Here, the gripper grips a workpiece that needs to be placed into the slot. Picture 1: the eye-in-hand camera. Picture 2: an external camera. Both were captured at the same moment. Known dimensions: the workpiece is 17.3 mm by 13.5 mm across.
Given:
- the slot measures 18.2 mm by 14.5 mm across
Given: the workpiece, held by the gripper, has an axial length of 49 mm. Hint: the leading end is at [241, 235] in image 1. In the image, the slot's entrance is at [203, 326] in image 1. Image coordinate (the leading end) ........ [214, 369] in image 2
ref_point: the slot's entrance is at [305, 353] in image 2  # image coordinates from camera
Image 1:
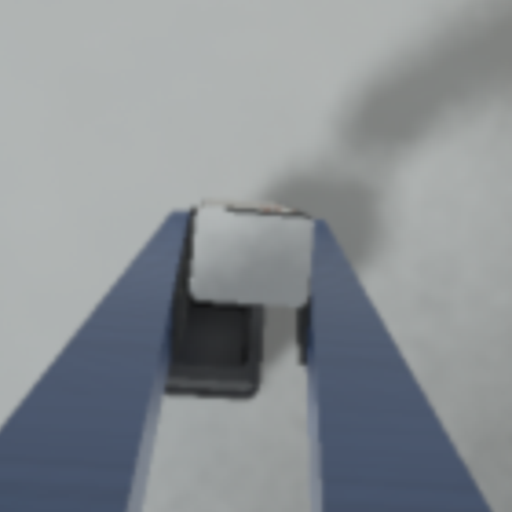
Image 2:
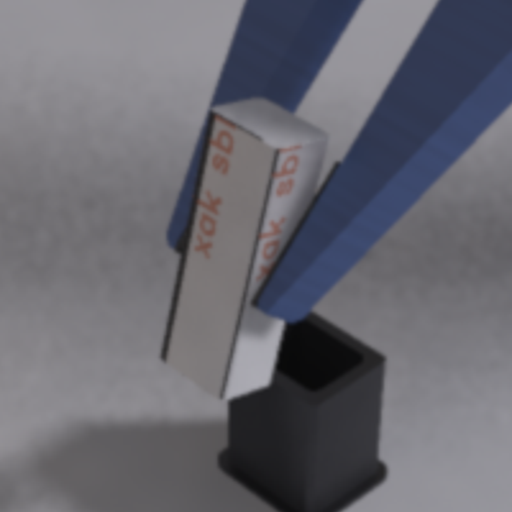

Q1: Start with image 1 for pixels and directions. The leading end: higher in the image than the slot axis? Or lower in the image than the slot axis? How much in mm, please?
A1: higher, 17.3 mm

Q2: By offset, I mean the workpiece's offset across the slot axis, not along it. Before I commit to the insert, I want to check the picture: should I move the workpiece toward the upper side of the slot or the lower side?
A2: Move it toward the lower side in the picture.

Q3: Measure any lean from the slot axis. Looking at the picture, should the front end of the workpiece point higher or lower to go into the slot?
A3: lower

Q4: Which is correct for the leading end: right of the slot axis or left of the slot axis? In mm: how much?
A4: right, 6.9 mm

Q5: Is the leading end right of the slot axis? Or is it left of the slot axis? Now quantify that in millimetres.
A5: right, 6.9 mm
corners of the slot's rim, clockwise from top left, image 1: [160, 285], [253, 291], [248, 368], [153, 362]
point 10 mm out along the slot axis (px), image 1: [205, 320]
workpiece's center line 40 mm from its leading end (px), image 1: [249, 251]
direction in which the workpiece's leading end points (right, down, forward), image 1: [-0.06, 0.12, 0.99]
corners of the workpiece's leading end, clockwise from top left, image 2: [156, 356], [208, 339], [273, 383], [220, 402]
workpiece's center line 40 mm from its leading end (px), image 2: [258, 171]
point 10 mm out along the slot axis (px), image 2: [307, 311]
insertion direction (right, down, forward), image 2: [0.08, 0.73, 0.68]
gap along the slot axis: 3.0 mm
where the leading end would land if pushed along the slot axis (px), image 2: [214, 381]
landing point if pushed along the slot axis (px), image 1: [240, 238]

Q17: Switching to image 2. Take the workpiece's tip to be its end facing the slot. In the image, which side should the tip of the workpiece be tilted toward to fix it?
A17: Right

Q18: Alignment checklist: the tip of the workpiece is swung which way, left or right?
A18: left
